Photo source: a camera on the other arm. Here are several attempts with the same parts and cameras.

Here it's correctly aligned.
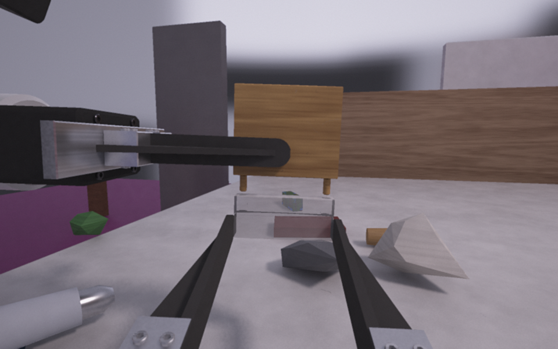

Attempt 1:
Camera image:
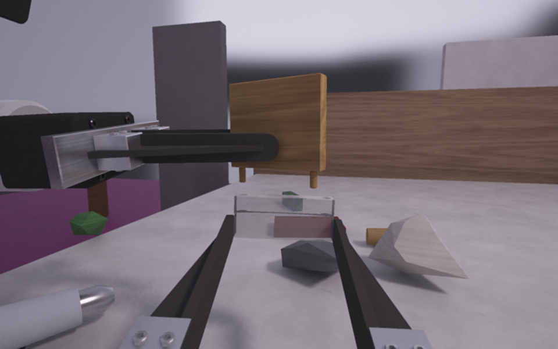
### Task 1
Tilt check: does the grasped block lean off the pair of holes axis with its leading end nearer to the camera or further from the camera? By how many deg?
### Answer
0°

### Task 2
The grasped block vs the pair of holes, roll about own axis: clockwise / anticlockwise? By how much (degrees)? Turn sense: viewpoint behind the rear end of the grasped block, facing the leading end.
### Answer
Clockwise, 28°

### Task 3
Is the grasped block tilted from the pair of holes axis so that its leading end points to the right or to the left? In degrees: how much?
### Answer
Right, 2°

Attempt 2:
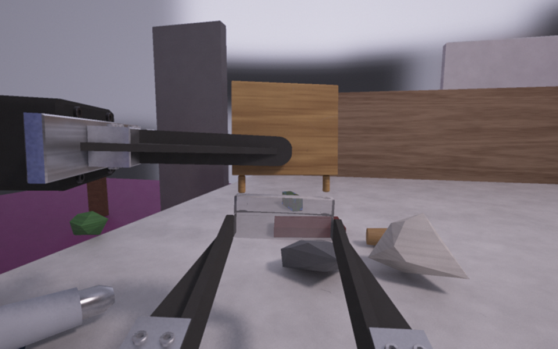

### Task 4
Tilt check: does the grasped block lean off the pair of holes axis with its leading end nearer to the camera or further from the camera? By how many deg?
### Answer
Nearer, 5°

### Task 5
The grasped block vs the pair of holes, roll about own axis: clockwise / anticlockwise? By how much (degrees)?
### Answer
Anticlockwise, 9°

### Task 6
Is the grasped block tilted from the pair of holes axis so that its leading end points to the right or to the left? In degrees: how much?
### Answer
Right, 2°
